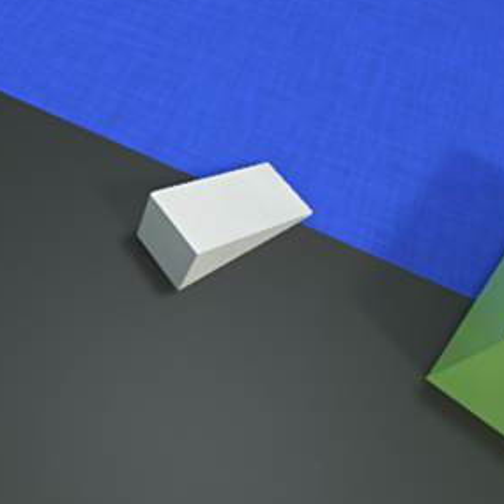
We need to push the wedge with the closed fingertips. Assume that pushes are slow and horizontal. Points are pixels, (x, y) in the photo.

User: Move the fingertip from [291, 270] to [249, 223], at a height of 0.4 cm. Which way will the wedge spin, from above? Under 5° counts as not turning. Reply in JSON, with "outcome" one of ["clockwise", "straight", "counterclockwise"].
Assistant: {"outcome": "counterclockwise"}
